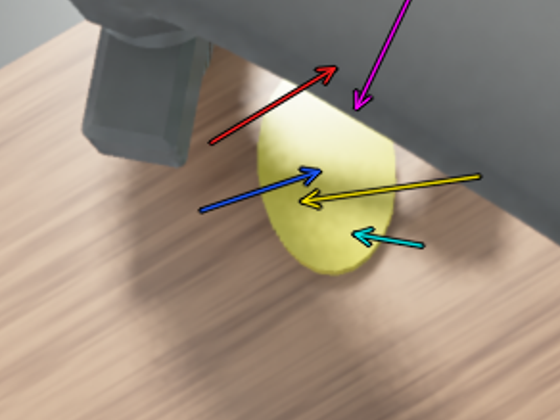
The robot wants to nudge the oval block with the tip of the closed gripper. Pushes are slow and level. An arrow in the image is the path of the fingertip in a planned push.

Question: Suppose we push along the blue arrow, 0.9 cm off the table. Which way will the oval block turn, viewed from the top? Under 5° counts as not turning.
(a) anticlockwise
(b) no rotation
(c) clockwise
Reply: b
